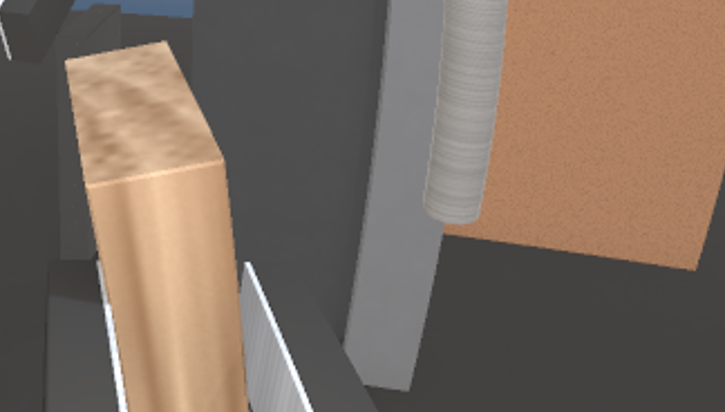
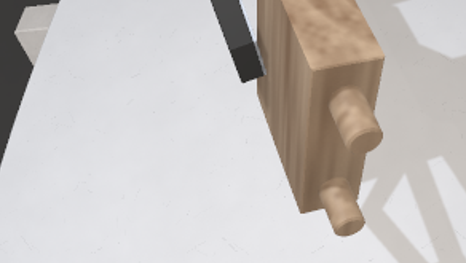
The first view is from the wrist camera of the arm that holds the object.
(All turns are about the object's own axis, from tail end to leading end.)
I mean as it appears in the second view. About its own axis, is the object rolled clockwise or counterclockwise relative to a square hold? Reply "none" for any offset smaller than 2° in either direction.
Clockwise

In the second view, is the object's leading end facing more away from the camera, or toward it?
Toward
